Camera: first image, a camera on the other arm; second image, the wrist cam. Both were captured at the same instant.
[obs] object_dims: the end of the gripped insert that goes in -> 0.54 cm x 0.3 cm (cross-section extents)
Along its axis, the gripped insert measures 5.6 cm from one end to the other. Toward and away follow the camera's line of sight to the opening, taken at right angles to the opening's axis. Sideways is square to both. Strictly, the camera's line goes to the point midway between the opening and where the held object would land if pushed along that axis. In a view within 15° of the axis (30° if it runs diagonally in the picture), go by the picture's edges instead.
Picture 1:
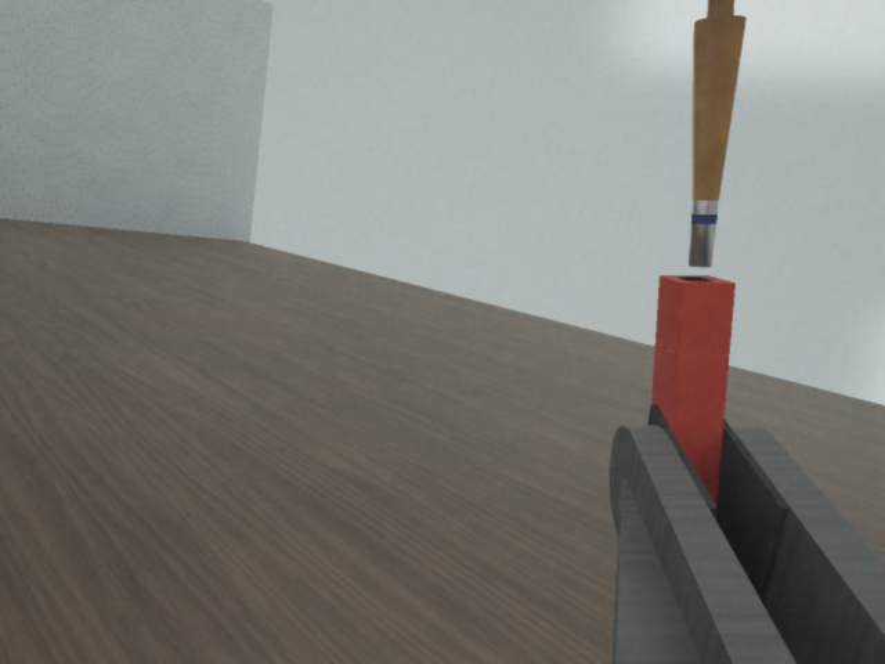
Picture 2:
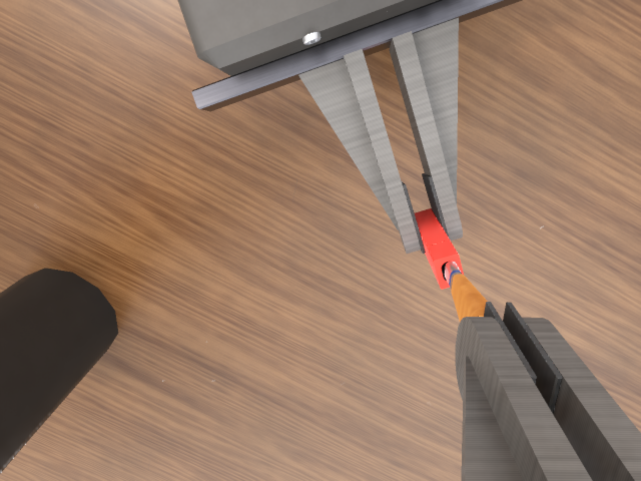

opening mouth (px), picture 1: (695, 279)
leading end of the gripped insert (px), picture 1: (700, 265)
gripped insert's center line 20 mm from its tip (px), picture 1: (712, 103)
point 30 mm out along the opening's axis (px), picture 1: (713, 36)
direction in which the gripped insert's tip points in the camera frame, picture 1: [0.00, 0.98, 0.19]
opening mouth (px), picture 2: (449, 271)
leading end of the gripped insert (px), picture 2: (450, 269)
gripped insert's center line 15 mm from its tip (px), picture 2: (465, 298)
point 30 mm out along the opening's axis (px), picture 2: (482, 336)
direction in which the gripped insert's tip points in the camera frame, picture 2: [0.01, -0.40, 0.92]
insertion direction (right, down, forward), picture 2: [0.01, -0.40, 0.92]
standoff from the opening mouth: 1.9 mm
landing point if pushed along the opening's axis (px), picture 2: (448, 266)
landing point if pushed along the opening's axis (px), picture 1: (699, 280)
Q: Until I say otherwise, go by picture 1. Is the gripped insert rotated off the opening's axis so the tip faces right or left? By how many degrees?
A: 0.0°
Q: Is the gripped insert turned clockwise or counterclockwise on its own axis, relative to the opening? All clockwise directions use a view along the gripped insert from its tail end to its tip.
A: clockwise
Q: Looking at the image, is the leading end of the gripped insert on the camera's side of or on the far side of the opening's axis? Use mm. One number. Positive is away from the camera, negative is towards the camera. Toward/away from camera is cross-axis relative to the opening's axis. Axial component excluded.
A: -1.5
